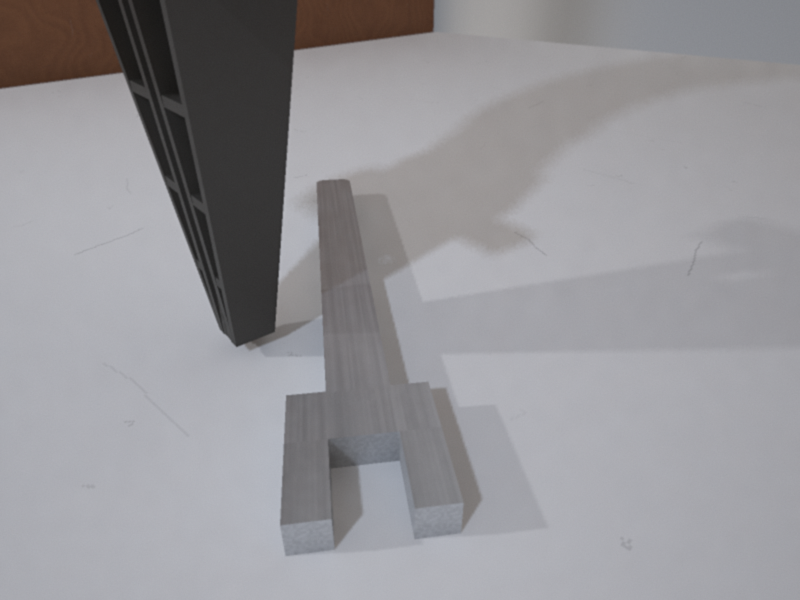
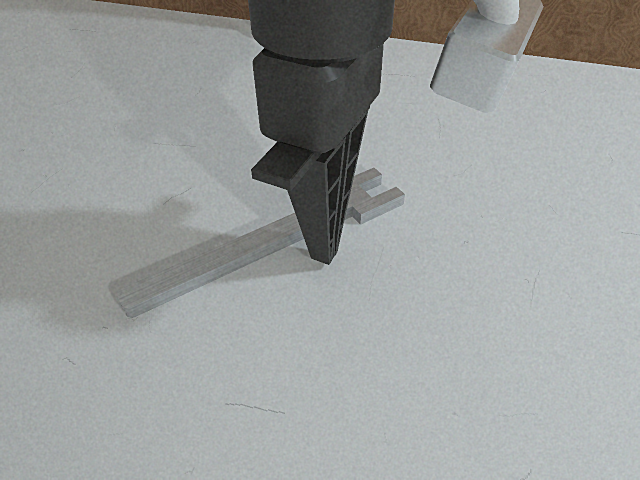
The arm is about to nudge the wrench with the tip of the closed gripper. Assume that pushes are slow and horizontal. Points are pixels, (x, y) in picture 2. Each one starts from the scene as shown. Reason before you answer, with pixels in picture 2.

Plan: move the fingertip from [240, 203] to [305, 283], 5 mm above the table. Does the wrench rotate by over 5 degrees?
Center of mass: [281, 233]
Looking along the push, its line passes 9 mm right of the center of mass.
Pushing on the right turns it counterclockwise.
Answer: Yes.

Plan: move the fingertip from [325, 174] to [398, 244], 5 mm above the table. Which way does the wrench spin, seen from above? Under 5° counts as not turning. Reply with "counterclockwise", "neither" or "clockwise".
Center of mass: [281, 233]
Looking along the push, its line passes 55 mm left of the center of mass.
Pushing on the left turns it clockwise.
Answer: clockwise

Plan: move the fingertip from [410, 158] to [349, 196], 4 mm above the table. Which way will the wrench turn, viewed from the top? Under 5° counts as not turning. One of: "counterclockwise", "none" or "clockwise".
Center of mass: [281, 233]
Looking along the push, its line passes 4 mm left of the center of mass.
That leaves almost no lever to turn it.
Answer: none

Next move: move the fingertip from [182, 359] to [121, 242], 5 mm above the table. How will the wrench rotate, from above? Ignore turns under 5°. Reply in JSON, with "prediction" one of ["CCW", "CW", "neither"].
Center of mass: [281, 233]
Looking along the push, its line passes 87 mm left of the center of mass.
Pushing on the left turns it clockwise.
Answer: {"prediction": "CW"}

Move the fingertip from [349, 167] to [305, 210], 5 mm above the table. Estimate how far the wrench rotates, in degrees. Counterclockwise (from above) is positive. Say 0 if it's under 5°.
Center of mass: [281, 233]
The line of the push goes through the center of mass.
That leaves almost no lever to turn it.
Answer: 0
